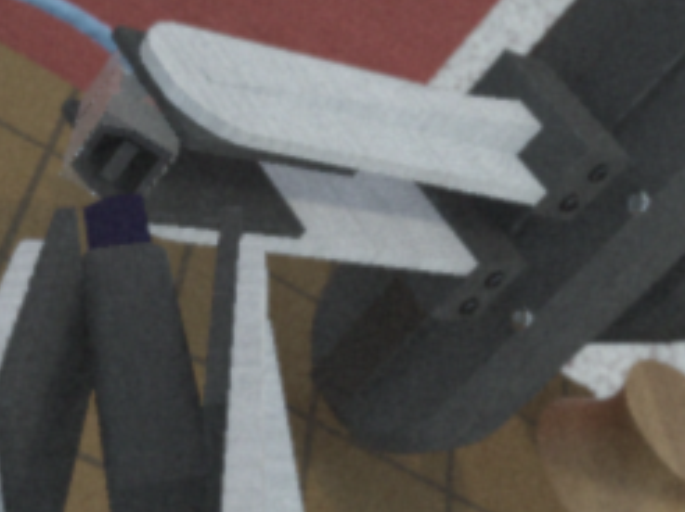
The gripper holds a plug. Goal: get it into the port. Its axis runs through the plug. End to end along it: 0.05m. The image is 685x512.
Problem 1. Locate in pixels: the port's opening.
(118, 164)
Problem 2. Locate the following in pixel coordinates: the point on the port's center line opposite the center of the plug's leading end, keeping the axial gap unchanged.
(107, 214)
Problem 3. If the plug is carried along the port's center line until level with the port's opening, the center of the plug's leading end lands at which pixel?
(124, 172)
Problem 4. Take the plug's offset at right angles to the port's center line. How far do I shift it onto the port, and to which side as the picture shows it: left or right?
1.0 mm to the left
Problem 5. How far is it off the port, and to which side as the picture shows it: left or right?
1.0 mm to the right
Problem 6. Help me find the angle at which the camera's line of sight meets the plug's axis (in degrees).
34°
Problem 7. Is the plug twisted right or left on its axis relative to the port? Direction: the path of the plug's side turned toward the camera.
left
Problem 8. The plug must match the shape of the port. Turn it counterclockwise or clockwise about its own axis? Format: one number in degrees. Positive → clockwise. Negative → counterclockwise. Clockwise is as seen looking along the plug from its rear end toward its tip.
+36
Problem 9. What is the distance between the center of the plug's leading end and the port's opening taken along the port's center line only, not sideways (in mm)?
12.7 mm
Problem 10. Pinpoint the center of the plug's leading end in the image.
(114, 222)
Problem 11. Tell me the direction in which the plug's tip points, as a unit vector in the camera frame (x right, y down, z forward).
[-0.22, -0.60, 0.77]
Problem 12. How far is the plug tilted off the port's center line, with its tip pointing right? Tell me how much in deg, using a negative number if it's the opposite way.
-12
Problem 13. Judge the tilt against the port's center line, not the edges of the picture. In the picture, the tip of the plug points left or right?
left
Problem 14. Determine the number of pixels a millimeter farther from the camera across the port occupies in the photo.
6.6
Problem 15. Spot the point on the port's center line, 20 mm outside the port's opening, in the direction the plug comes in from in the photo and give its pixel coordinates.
(101, 245)
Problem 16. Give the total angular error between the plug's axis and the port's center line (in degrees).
12°
